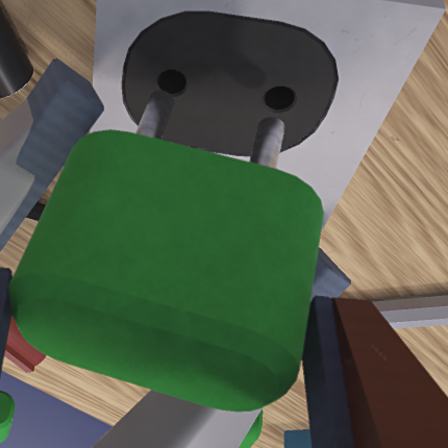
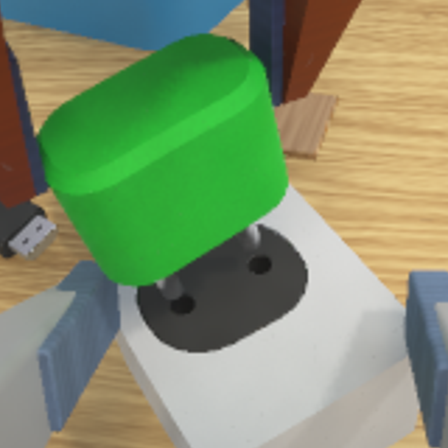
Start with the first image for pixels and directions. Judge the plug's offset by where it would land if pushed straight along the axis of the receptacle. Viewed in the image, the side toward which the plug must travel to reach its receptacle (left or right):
Right

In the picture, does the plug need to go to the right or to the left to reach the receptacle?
It needs to go to the right.

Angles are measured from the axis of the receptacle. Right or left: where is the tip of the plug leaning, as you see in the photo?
right
